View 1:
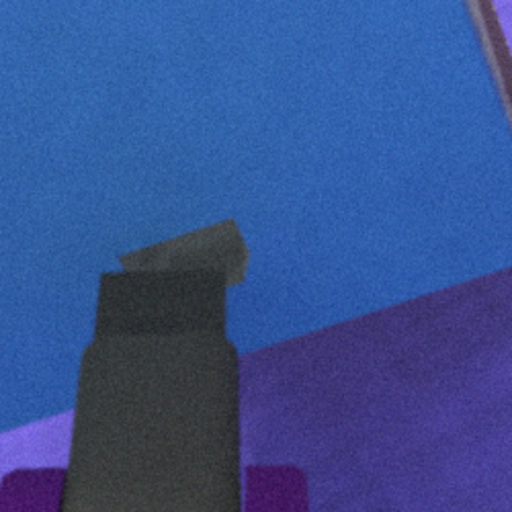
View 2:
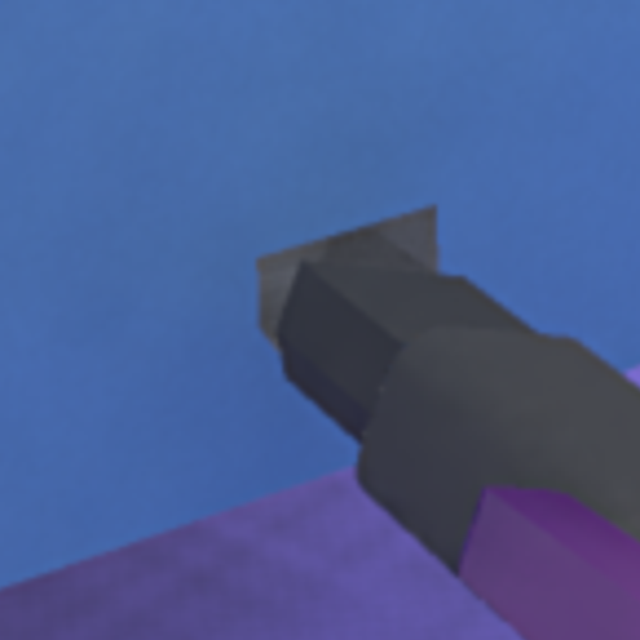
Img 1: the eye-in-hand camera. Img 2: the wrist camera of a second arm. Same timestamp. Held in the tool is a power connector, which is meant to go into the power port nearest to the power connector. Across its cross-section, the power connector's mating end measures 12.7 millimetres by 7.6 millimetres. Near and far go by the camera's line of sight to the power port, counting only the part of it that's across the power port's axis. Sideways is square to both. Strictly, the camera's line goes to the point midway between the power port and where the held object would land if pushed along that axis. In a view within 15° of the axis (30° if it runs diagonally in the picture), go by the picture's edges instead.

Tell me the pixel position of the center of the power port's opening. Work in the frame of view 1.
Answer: (189, 266)
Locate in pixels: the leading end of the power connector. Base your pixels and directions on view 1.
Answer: (164, 298)
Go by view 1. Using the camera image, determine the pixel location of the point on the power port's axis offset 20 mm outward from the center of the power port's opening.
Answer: (178, 392)
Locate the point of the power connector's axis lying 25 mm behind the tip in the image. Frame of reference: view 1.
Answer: (155, 486)
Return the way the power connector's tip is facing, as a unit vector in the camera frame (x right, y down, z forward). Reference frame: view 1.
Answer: [-0.07, -0.42, 0.90]
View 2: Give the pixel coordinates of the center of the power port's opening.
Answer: (350, 288)
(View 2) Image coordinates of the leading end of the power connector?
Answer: (361, 323)
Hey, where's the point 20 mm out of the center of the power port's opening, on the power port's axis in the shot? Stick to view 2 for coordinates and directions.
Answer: (544, 427)
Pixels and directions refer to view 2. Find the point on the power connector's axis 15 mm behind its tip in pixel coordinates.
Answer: (510, 446)
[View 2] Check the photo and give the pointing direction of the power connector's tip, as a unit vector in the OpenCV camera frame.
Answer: [-0.51, -0.39, 0.76]
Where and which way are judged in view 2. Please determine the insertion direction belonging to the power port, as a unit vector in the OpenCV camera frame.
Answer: [-0.51, -0.34, 0.79]
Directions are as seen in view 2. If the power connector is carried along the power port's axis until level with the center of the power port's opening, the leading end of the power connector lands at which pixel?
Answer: (317, 291)
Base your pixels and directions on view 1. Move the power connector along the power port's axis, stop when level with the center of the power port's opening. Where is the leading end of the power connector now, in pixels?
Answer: (167, 270)
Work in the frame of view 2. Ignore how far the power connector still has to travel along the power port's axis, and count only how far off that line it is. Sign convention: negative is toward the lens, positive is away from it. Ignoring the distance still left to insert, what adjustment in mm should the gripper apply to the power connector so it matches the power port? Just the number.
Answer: 2.0
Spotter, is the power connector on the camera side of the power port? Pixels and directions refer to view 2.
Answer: Yes
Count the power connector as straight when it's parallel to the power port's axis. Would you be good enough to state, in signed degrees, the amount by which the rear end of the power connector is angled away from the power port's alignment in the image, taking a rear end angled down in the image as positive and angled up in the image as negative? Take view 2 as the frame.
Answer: +2°
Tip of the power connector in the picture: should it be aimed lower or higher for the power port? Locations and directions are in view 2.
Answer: lower
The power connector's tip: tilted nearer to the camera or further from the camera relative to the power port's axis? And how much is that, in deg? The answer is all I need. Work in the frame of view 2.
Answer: Nearer, 3°
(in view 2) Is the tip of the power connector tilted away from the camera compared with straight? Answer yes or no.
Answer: no
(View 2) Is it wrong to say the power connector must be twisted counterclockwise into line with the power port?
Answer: No
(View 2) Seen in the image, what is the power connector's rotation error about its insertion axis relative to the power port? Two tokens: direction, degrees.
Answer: clockwise 21
